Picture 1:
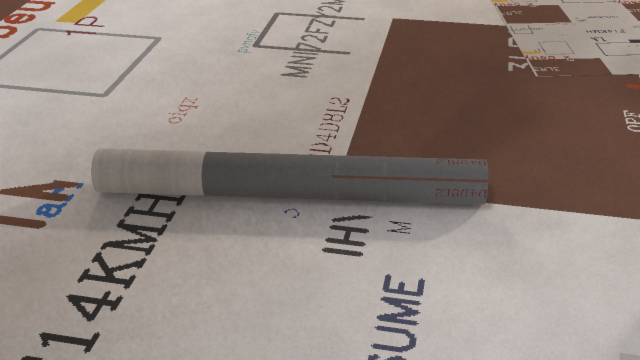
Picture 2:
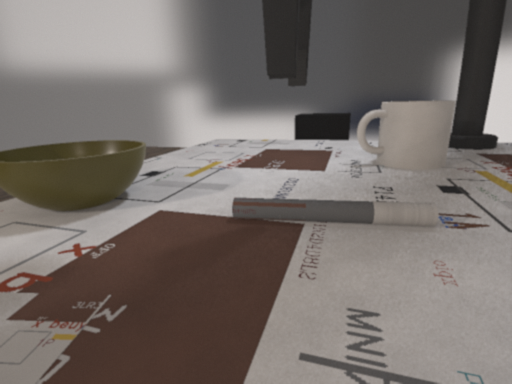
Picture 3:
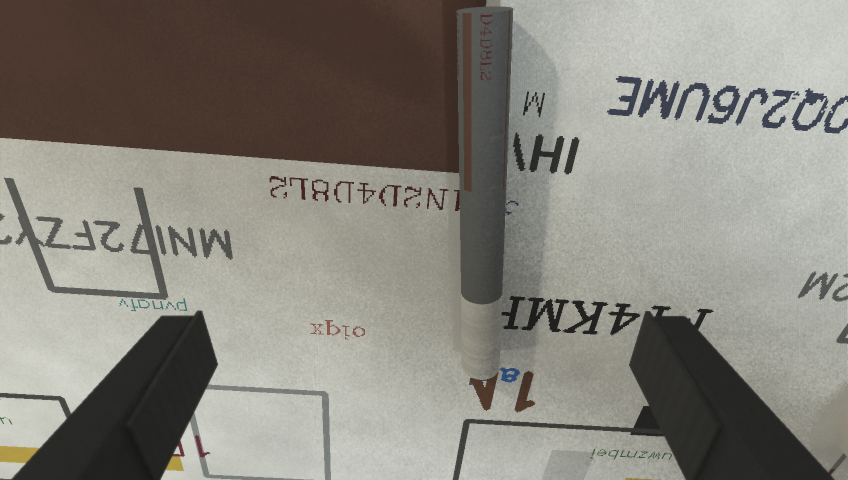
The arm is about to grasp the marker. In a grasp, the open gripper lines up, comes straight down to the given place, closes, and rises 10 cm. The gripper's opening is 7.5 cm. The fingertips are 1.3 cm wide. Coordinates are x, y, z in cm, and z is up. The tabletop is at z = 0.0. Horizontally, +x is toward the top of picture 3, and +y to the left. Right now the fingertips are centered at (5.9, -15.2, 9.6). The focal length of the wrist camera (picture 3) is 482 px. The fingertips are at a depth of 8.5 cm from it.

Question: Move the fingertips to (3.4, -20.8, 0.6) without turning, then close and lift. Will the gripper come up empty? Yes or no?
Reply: Yes

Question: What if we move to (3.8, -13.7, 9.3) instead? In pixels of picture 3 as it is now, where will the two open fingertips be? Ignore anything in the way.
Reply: (162, 407) and (530, 407)

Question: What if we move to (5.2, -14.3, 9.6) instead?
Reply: (165, 364) and (575, 365)
